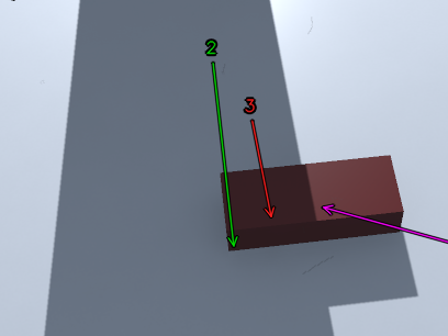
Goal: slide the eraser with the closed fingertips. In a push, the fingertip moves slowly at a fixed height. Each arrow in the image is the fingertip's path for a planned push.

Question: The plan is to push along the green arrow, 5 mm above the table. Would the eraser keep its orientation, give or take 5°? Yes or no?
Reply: No

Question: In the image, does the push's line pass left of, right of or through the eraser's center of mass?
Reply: Left of it

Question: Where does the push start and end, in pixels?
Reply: From (213, 62) to (233, 245)
